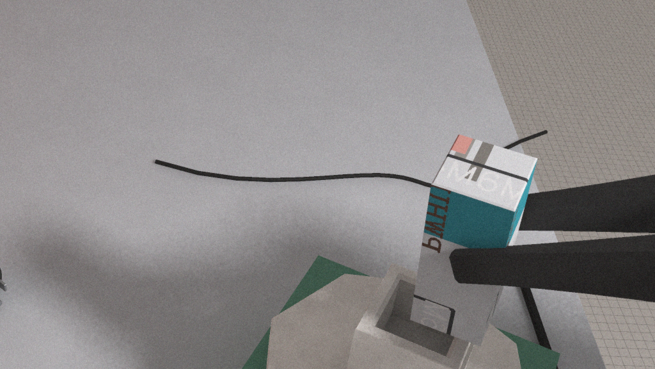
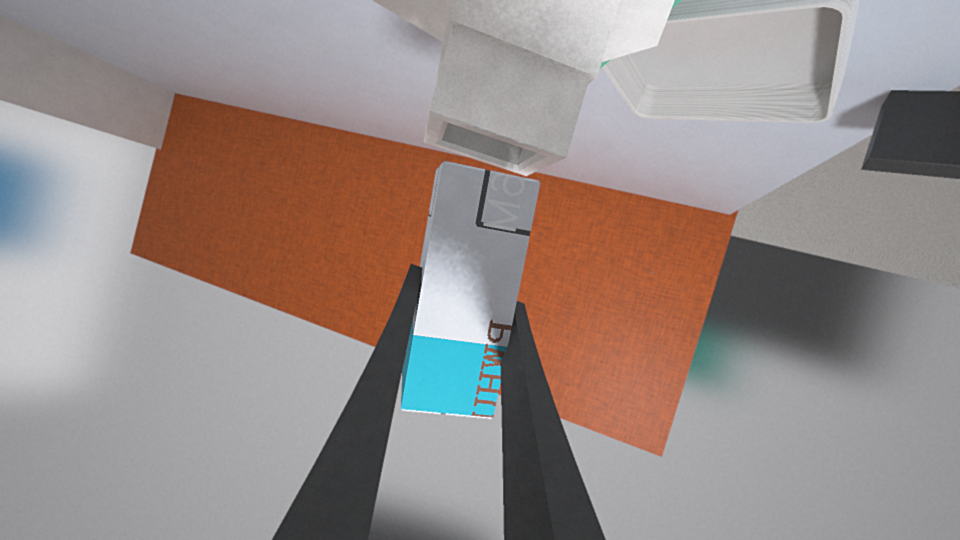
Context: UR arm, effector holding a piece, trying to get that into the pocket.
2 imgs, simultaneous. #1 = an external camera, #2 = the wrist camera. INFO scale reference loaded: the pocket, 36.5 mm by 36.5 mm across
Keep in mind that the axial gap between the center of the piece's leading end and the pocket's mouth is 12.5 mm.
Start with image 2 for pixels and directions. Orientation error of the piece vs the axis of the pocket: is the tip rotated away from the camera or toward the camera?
Toward
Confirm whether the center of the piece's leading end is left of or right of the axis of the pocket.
Right
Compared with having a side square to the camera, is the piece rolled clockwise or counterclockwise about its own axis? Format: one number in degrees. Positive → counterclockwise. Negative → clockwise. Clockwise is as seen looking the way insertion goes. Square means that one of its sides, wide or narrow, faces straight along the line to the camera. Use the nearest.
-9
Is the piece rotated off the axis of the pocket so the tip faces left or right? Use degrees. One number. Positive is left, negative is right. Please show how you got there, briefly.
Tip at [484, 174]
50 mm back along its center line: [460, 301]
If it were straight, that would be at [448, 300]
The difference has a component of 12.4 px right
At about 2.56 px/mm, that's 12.4 / 2.56 = 4.8 mm
Its rear end leans asin(4.8 / 50) = 6° that way, so its tip points left
Answer: 6
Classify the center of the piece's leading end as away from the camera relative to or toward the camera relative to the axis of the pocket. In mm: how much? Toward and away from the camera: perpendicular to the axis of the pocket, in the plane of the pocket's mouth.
14.3 mm toward
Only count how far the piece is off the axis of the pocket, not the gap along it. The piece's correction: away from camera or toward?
Away from the camera.
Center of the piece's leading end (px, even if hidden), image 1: [456, 307]
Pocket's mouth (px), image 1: [423, 313]
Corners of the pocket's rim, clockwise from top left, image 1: [401, 276], [468, 303], [446, 353], [375, 323]
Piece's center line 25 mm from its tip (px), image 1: [463, 273]
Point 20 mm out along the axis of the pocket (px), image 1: [431, 285]
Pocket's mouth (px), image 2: [486, 149]
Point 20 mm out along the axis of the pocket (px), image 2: [473, 196]
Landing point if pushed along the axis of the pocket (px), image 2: [493, 142]
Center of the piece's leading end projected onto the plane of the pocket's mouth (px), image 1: [450, 324]
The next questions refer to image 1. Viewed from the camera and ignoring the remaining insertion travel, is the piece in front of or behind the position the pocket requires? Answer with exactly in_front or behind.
in_front
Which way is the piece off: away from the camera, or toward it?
toward
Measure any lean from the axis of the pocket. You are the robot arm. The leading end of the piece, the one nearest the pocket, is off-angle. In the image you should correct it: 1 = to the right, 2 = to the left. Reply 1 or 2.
2
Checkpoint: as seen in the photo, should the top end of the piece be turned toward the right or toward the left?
right
